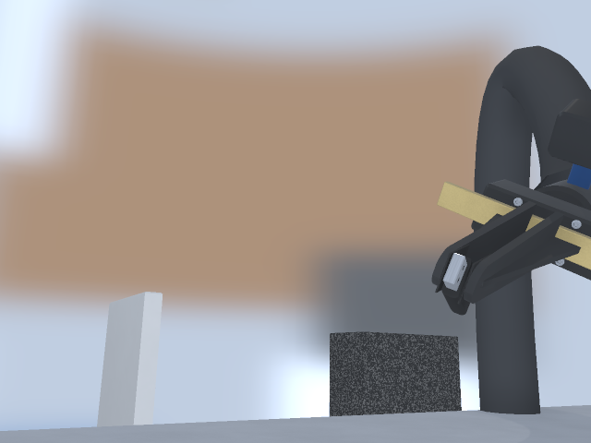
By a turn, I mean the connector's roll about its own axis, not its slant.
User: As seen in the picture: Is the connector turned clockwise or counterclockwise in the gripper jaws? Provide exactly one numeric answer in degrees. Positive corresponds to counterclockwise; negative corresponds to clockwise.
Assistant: 7

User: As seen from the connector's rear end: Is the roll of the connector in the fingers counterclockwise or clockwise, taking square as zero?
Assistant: Clockwise

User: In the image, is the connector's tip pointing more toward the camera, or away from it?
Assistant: Toward

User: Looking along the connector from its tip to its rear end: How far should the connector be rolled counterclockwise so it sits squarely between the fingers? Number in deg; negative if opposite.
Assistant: -7
